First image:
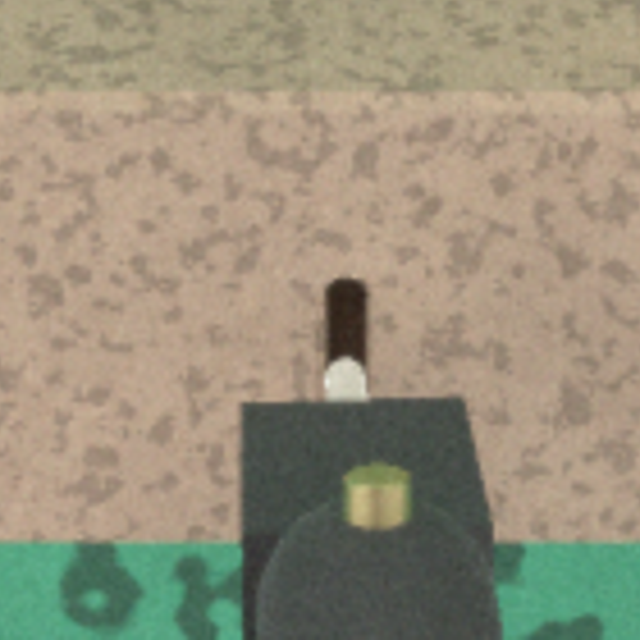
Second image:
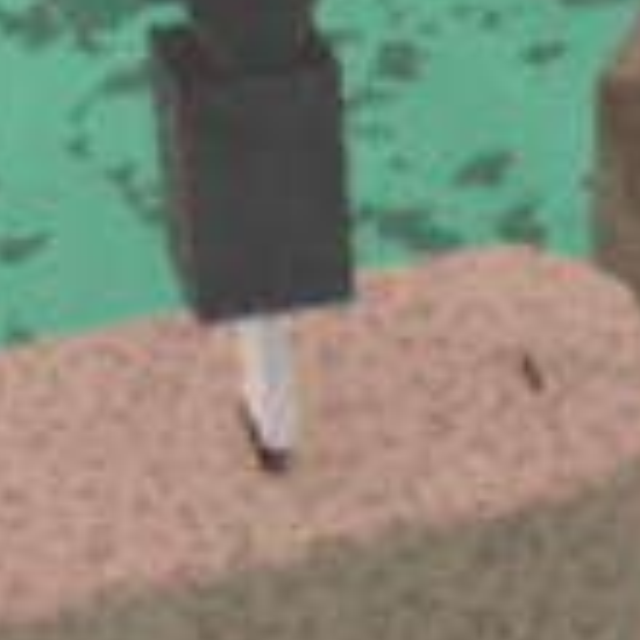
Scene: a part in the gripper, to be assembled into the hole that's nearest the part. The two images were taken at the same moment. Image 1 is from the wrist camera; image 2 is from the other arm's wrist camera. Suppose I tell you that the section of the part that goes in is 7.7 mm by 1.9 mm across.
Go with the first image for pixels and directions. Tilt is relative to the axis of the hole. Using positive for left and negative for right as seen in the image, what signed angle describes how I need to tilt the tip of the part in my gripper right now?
-3°
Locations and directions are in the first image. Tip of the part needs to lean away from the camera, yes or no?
No
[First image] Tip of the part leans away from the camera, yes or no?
Yes
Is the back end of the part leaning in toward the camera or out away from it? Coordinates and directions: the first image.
toward
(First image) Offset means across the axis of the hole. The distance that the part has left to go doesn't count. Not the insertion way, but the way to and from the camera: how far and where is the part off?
3 mm too far from the camera
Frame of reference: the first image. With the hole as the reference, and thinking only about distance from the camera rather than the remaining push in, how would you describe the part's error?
Further from the camera than the target
